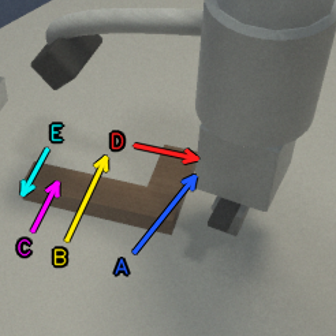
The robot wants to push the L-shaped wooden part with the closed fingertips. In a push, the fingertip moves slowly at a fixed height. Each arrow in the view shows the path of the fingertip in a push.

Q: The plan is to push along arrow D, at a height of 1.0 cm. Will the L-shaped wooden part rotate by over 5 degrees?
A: Yes
